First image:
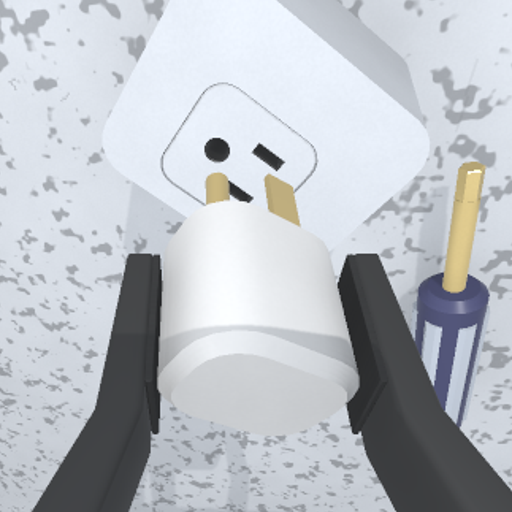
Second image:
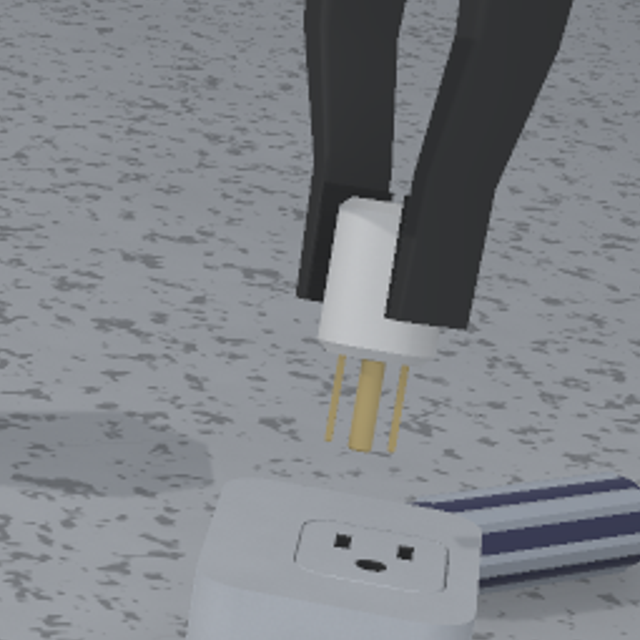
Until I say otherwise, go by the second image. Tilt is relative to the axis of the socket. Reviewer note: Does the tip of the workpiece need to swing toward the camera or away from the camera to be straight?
The tip needs to swing 13° away from the camera.

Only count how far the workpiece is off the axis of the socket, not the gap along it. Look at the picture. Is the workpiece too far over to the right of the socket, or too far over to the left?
left

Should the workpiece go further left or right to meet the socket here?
right
